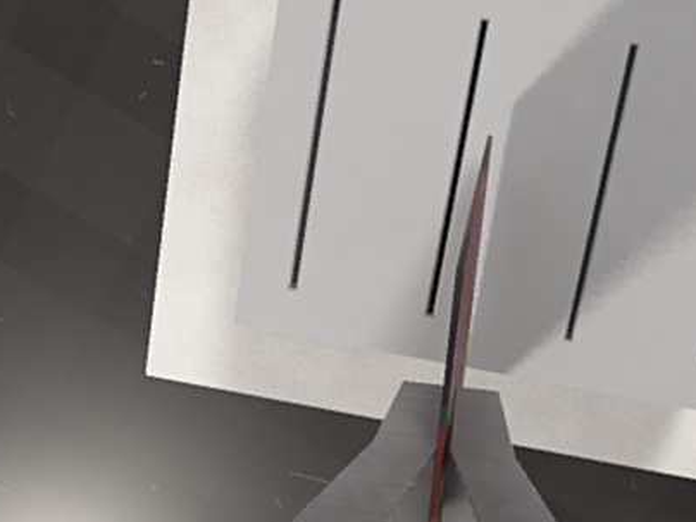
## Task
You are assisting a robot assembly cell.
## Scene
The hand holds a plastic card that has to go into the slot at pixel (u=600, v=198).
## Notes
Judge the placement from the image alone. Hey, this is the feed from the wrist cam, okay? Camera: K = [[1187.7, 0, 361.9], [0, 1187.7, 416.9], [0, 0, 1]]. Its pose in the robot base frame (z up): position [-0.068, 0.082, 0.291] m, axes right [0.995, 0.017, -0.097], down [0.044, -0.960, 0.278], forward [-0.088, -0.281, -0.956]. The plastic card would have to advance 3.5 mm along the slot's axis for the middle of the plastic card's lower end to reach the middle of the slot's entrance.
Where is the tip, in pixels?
(473, 281)

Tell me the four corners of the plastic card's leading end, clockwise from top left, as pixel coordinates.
(486, 142), (491, 143), (460, 407), (456, 406)

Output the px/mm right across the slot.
5.5

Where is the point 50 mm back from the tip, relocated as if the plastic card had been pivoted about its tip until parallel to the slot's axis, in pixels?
(470, 338)

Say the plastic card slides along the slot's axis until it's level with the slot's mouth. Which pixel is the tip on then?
(473, 278)

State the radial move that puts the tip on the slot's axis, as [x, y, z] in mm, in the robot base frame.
[22.6, 15.6, 0.0]

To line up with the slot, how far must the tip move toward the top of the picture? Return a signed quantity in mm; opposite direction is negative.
15.2

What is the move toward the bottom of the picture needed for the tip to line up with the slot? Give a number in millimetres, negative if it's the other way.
-15.2

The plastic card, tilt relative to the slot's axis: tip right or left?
Right

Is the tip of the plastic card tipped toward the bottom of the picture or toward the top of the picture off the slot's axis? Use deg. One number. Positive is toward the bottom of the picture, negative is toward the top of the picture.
-6.9

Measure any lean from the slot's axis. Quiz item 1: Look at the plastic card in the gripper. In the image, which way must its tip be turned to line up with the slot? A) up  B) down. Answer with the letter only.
B

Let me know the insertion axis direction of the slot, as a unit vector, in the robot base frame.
[0.00, 0.00, -1.00]

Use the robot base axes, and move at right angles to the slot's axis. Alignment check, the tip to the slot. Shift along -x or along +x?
+x

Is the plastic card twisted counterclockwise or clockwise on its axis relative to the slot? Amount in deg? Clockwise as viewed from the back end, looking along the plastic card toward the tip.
Counterclockwise, 4.4°

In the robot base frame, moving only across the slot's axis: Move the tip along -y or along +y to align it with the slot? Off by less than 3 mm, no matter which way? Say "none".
+y

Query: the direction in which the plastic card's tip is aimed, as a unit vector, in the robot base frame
[0.04, 0.12, -0.99]
